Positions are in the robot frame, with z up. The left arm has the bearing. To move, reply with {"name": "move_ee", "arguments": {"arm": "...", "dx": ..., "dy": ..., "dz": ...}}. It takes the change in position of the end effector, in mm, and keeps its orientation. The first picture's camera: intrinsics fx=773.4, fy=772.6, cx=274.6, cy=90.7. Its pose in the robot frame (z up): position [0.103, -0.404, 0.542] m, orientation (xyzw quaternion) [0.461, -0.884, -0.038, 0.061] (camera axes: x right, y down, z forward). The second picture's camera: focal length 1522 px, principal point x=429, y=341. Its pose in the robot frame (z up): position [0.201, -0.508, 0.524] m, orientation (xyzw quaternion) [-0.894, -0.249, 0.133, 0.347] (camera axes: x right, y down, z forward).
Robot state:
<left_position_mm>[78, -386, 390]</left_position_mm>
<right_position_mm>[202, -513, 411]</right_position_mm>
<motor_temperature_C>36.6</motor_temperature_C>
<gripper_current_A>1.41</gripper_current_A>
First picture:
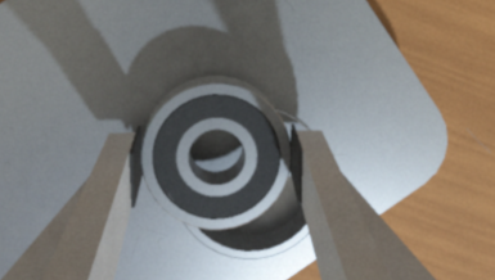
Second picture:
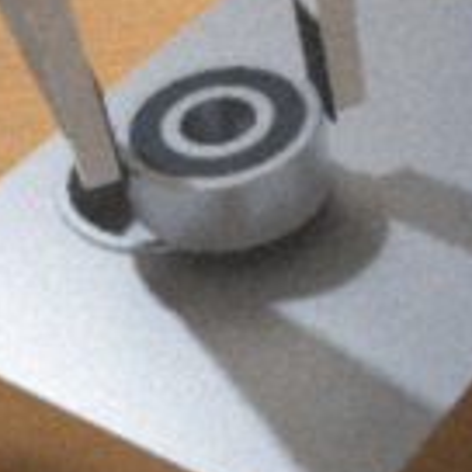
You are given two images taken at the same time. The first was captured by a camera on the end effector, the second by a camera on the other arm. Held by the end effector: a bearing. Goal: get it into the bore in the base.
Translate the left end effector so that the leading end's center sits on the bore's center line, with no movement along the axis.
{"name": "move_ee", "arguments": {"arm": "left", "dx": -12, "dy": -1, "dz": 0}}
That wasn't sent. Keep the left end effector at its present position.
{"name": "move_ee", "arguments": {"arm": "left", "dx": 0, "dy": 0, "dz": 0}}
